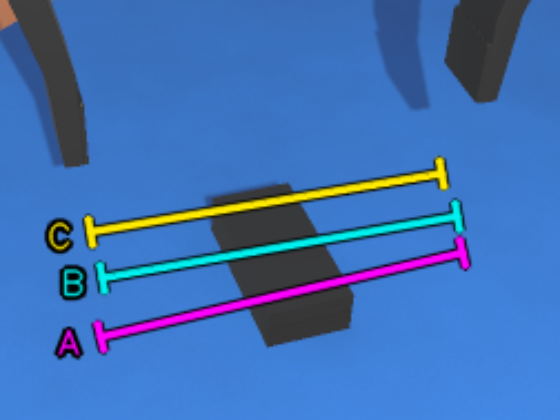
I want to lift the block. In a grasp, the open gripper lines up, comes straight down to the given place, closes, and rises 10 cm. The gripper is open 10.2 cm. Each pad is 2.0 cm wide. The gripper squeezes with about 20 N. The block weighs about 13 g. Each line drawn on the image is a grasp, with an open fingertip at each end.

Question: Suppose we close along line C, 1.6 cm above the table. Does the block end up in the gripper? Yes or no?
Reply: No
